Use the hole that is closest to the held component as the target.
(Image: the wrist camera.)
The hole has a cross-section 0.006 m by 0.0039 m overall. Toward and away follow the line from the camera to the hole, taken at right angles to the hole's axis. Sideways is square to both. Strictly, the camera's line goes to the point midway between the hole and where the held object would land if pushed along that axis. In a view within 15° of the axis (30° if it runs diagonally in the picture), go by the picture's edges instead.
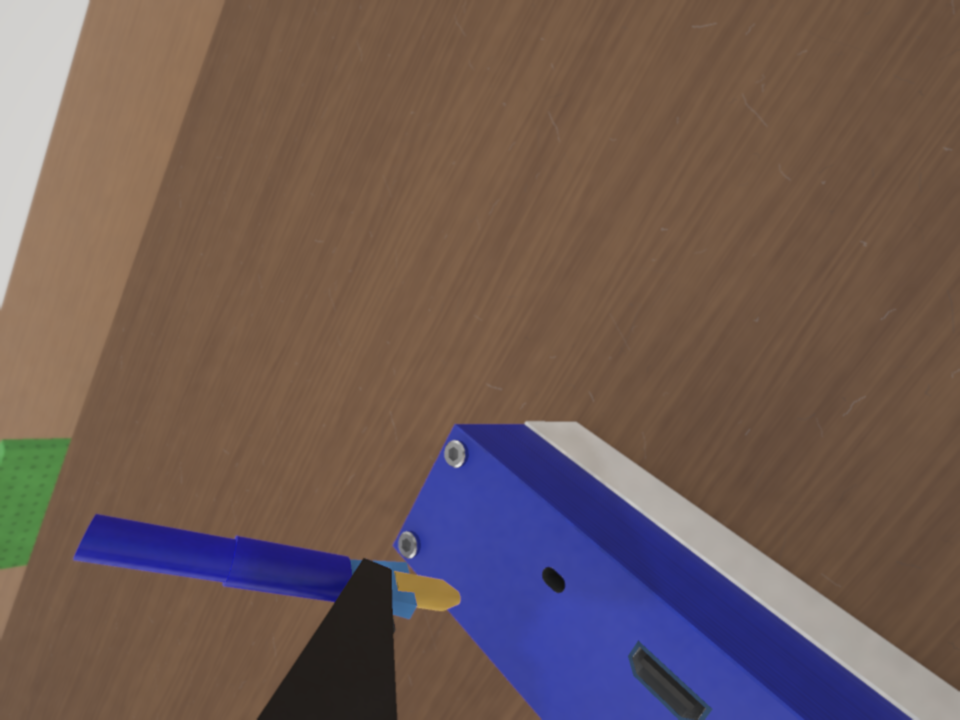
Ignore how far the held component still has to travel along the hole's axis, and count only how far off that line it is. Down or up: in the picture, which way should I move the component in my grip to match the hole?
down

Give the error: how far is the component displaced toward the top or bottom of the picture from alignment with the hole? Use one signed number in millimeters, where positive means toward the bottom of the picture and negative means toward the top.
-4.3 mm

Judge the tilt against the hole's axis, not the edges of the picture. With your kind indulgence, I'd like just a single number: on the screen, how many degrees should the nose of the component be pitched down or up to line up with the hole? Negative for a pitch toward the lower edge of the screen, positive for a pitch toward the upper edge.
+26°

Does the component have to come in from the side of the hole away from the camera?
Yes

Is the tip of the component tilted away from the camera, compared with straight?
No

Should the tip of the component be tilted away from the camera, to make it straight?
Yes

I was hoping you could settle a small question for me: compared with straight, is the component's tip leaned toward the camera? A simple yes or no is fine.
Yes
